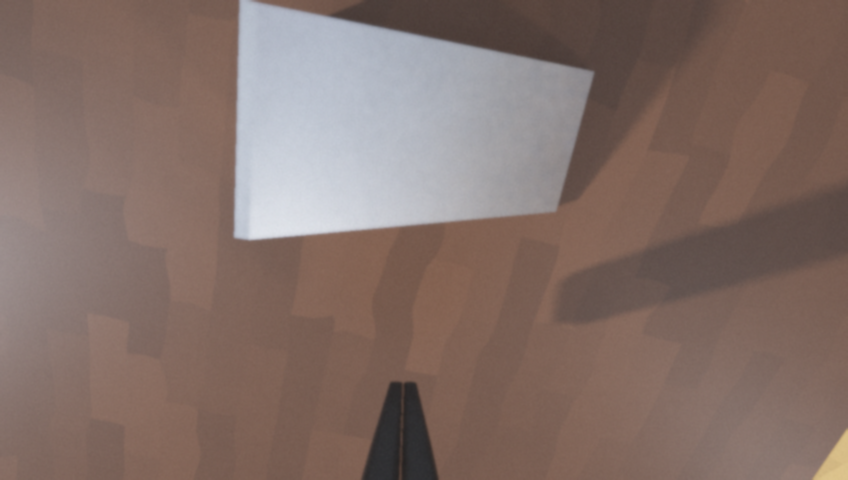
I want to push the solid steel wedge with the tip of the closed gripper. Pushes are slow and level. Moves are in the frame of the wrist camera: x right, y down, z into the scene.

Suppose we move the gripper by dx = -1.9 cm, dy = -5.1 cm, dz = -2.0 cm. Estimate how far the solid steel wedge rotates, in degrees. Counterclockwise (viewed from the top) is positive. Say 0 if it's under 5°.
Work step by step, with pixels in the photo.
The push goes from [402, 403] to [292, 154].
In the photo, it goes mostly up.
The center of mass is at [400, 124]. Projected to the push's height, it's at [399, 129].
The push's line passes left of the center of mass.
Pushing up, left of the center of mass, turns it clockwise.
Answer: -29

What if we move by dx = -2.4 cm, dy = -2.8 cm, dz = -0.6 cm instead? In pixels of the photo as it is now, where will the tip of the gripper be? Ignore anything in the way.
[284, 277]
